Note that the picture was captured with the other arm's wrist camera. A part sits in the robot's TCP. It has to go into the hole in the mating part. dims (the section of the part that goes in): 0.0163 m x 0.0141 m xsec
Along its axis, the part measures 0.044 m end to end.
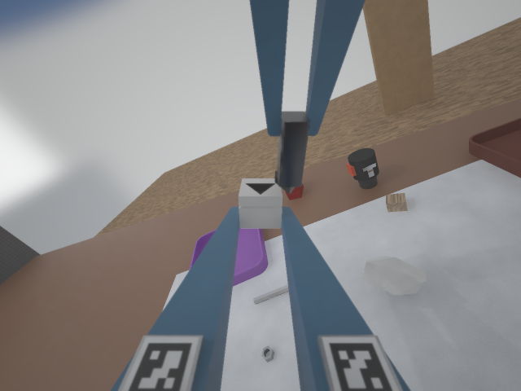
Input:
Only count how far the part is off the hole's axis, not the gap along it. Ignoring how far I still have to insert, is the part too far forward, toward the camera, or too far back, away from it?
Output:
It's too far forward.
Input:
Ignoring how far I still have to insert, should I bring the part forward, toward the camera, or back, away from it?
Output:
I should bring it back.
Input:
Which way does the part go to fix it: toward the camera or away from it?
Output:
Away from the camera, 3.1 mm.
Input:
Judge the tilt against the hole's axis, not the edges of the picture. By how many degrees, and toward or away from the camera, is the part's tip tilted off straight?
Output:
11 degrees, away from the camera.
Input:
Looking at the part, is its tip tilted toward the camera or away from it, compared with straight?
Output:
away
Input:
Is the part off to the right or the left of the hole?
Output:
It's off to the right.
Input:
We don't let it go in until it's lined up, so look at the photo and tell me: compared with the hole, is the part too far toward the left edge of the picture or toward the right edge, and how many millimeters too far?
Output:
Toward the right edge, 17.7 mm
